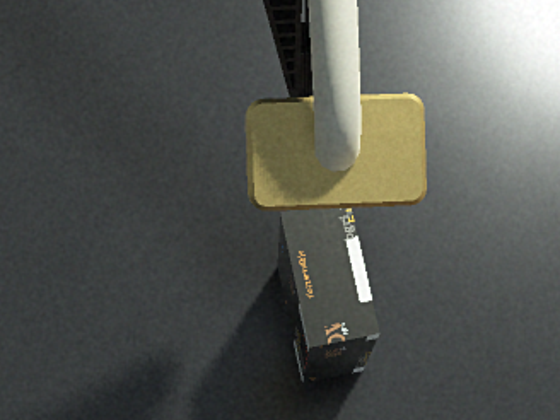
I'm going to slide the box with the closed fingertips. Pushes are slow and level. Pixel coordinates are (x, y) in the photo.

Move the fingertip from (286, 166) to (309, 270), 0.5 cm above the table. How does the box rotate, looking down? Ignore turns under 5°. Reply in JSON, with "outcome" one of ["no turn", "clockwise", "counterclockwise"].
{"outcome": "no turn"}

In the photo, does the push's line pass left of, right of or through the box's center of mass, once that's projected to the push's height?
Through it

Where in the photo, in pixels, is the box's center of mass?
(324, 296)

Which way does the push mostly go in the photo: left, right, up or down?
down
